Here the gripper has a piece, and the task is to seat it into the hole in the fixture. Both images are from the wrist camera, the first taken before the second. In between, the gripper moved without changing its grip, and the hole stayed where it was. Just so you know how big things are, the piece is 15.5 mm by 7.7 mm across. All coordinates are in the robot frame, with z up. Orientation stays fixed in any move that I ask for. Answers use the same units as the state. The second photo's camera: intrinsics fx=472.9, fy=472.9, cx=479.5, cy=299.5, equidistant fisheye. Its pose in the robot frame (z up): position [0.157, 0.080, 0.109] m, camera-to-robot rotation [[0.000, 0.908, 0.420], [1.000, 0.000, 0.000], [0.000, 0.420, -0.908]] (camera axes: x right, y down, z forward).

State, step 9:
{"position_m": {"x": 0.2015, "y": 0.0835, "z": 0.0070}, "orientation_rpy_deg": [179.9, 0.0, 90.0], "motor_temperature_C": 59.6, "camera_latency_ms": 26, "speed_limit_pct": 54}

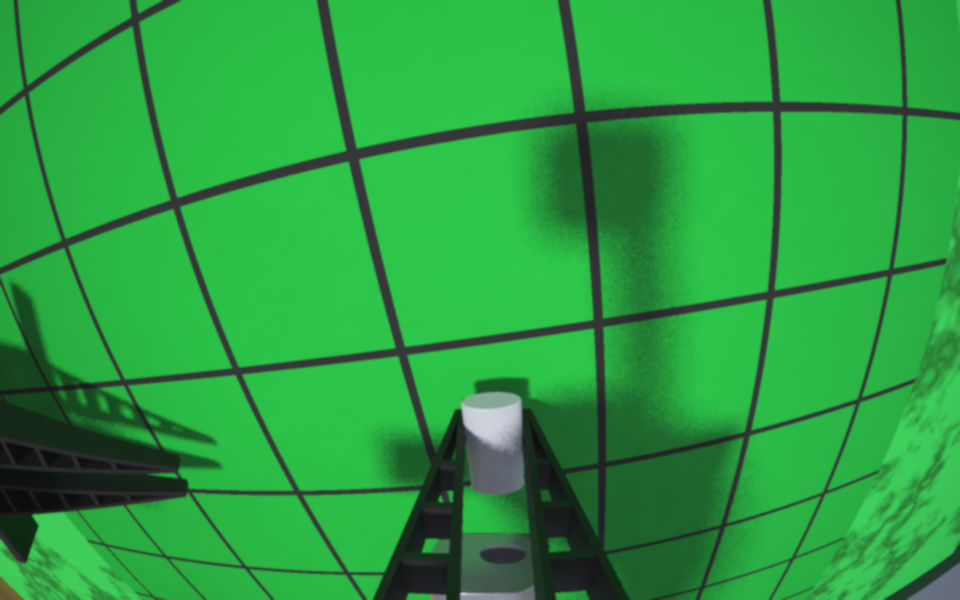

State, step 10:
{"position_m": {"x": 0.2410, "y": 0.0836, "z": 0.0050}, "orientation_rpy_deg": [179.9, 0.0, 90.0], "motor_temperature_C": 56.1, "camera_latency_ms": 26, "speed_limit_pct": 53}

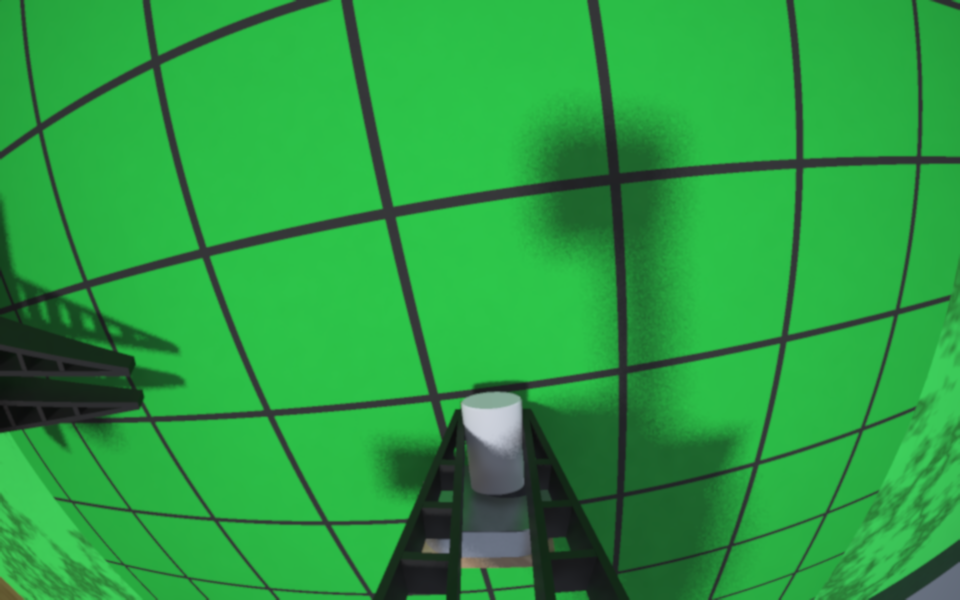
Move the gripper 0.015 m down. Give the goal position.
{"x": 0.2410, "y": 0.0836, "z": -0.0100}

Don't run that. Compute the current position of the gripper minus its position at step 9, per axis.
{"x": 0.0395, "y": 0.0001, "z": -0.0020}

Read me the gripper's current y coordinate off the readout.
0.0836 m
